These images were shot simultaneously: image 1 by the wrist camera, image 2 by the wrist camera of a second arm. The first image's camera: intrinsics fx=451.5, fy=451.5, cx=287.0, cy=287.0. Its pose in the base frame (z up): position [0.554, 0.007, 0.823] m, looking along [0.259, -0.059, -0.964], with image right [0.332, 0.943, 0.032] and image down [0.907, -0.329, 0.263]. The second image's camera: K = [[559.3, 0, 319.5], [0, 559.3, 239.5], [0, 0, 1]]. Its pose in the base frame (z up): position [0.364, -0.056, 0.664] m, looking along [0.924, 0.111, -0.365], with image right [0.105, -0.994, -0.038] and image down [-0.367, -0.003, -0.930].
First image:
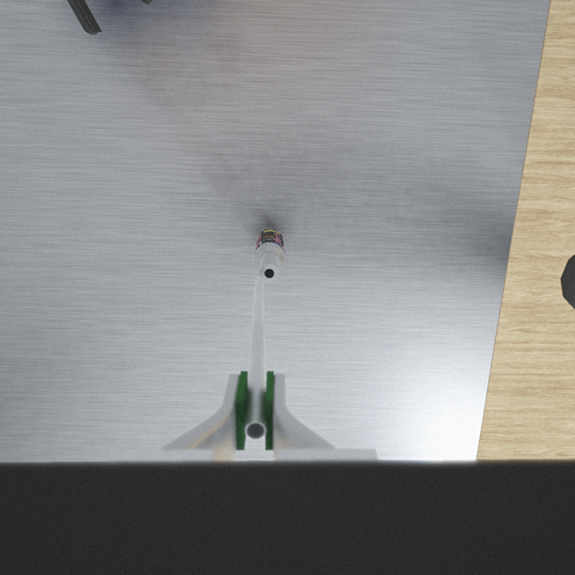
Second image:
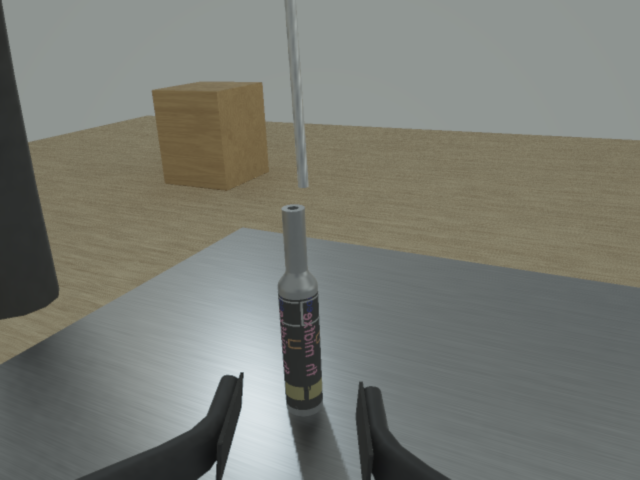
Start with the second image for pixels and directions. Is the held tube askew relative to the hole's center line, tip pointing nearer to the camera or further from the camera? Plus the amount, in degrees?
1° nearer
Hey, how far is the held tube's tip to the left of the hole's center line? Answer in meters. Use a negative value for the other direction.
-0.005
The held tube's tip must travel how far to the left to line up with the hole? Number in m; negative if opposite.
0.005
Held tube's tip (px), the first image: (259, 280)
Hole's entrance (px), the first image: (269, 273)
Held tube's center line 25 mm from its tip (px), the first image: (258, 294)
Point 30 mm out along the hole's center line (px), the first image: (268, 288)
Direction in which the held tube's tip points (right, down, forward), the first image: [-0.05, -0.26, 0.96]
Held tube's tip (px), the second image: (303, 186)
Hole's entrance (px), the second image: (293, 208)
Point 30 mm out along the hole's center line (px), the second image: (289, 143)
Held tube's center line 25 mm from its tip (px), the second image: (299, 131)
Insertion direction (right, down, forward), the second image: [0.04, 0.93, 0.37]
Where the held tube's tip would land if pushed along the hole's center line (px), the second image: (304, 208)
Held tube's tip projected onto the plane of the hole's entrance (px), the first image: (259, 276)
